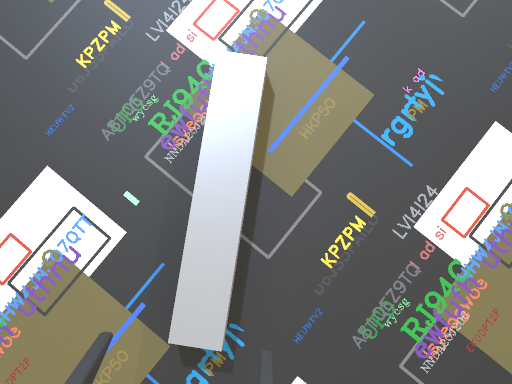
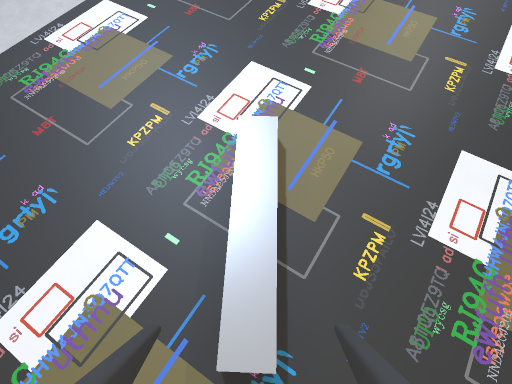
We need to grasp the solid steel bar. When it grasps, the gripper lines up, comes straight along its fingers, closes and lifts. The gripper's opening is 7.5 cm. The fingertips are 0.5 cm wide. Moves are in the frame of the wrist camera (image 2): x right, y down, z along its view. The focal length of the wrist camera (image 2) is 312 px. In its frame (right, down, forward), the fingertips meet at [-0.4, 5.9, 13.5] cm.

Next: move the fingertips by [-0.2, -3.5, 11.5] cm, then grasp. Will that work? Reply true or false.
true

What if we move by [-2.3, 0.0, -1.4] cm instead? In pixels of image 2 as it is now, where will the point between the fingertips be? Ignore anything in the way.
[187, 344]

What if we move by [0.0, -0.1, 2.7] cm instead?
[248, 303]
